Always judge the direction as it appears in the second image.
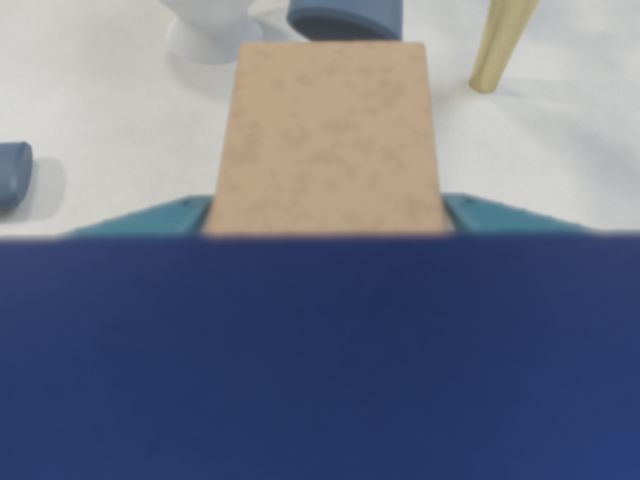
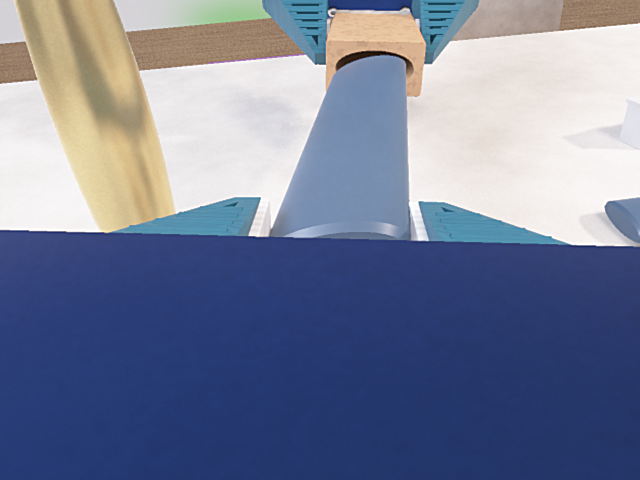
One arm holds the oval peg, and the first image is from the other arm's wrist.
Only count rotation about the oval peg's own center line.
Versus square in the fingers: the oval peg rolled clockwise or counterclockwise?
Counterclockwise
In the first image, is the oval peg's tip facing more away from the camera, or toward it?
Toward
